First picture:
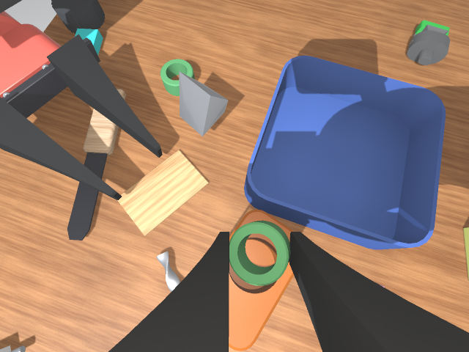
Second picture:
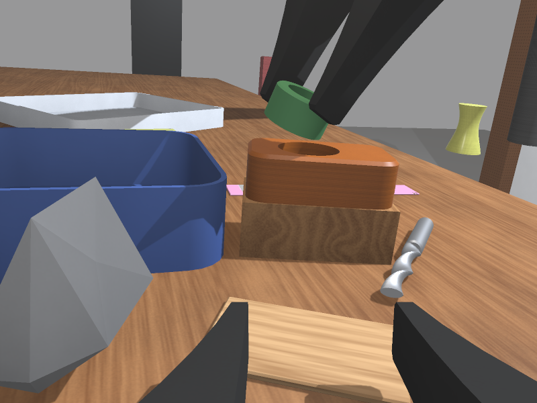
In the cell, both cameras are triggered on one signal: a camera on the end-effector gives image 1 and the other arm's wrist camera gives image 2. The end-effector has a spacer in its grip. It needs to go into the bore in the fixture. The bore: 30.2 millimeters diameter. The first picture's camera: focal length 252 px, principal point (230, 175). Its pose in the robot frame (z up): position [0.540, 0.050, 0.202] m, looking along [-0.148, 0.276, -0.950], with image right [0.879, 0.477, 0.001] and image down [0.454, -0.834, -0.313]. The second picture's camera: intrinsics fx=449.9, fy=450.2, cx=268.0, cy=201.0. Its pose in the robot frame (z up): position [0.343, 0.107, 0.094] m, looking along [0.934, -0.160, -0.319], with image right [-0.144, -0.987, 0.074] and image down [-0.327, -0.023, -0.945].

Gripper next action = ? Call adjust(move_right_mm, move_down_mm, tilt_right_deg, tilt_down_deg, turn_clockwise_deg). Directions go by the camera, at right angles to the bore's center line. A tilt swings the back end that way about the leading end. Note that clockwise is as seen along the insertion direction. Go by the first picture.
adjust(-3.6, 8.4, 18, -11, 0)
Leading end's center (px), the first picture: (262, 248)
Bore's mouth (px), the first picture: (254, 264)
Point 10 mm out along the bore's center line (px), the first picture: (256, 265)
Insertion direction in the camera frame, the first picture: [0.00, 0.31, 0.95]
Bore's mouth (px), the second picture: (308, 148)
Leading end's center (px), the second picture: (292, 124)
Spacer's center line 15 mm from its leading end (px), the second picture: (306, 95)
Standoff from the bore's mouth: 11.5 mm
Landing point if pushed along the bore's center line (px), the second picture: (290, 148)
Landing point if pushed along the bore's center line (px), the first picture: (260, 249)

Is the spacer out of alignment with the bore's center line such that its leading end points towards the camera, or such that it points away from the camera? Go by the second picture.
Away

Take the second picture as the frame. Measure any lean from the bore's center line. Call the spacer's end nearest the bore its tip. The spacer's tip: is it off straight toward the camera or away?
Away, by 6°.
